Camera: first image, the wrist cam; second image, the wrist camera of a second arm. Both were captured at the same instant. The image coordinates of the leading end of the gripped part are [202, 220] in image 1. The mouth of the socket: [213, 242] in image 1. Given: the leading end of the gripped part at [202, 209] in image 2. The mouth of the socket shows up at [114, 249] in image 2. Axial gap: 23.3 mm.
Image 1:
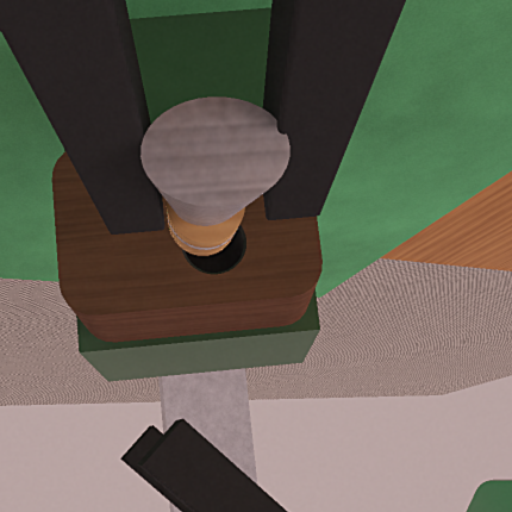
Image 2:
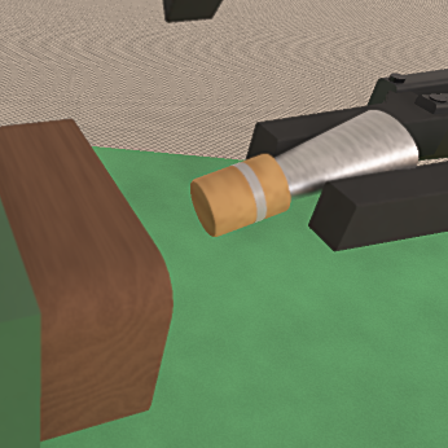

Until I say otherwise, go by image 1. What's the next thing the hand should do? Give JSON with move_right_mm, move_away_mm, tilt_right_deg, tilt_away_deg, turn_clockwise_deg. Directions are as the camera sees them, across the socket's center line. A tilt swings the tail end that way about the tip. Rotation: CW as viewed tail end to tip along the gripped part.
{"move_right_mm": 2.4, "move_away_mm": 5.5, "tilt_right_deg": -4, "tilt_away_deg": 17, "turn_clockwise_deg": 0}
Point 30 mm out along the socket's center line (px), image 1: [210, 180]
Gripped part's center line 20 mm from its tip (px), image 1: [206, 200]
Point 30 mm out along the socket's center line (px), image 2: [226, 228]
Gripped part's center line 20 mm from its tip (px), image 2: [278, 181]
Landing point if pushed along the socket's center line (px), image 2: [112, 224]
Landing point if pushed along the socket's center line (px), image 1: [206, 263]

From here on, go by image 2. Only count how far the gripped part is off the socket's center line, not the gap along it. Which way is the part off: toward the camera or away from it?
Toward the camera, 1.9 mm.

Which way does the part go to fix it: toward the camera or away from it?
Away from the camera, 1.9 mm.
